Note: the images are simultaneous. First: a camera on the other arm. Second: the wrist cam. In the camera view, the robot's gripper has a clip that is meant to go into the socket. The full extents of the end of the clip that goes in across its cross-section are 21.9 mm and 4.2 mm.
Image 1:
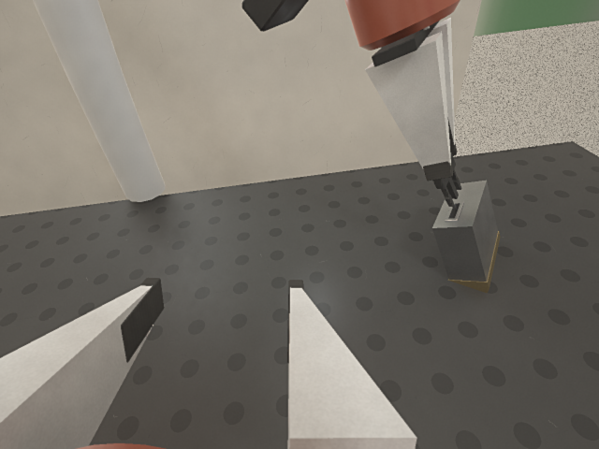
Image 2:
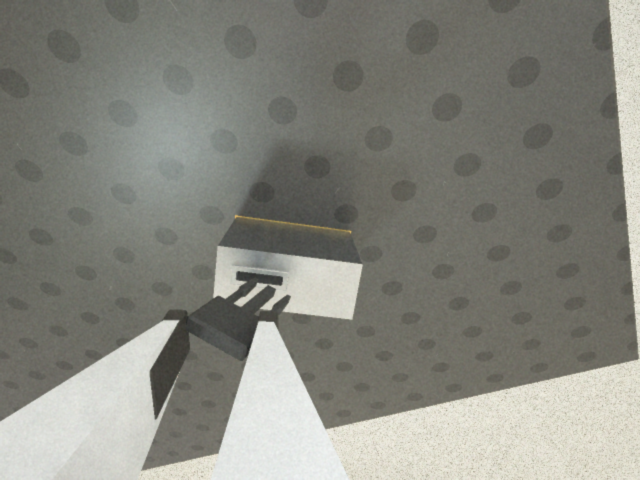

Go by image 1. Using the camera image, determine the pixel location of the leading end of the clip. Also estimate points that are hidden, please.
(455, 197)
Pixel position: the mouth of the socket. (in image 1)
(454, 210)
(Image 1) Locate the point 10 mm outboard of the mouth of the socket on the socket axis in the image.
(451, 200)
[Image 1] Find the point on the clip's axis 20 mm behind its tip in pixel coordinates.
(448, 182)
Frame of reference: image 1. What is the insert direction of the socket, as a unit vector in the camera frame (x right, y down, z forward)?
[0.43, 0.81, 0.41]
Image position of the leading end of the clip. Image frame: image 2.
(271, 290)
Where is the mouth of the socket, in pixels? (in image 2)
(259, 278)
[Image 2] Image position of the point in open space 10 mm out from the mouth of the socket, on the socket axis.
(257, 286)
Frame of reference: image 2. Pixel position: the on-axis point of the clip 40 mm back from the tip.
(225, 329)
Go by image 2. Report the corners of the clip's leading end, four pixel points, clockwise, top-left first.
(254, 277), (291, 296), (288, 303), (252, 284)
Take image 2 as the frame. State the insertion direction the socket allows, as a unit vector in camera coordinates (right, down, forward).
[-0.04, -0.29, 0.96]
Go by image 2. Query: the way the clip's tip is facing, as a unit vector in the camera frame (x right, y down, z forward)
[0.33, -0.26, 0.91]
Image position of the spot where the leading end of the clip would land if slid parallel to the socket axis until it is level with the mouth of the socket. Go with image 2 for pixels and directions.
(272, 282)
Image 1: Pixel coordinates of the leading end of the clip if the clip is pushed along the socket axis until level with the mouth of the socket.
(457, 206)
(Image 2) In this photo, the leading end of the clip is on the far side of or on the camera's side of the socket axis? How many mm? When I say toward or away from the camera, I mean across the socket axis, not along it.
Far side, 0.7 mm
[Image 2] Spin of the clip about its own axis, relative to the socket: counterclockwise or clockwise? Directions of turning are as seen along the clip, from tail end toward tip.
Clockwise
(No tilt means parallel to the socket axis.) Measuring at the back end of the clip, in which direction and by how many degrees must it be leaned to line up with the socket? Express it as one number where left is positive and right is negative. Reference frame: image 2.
-21°
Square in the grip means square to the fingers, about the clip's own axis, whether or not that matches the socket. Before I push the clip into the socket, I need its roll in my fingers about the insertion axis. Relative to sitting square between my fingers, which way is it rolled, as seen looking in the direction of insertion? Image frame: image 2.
Clockwise
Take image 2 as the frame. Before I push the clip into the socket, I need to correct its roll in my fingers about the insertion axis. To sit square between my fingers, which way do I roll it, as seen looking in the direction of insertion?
Counterclockwise
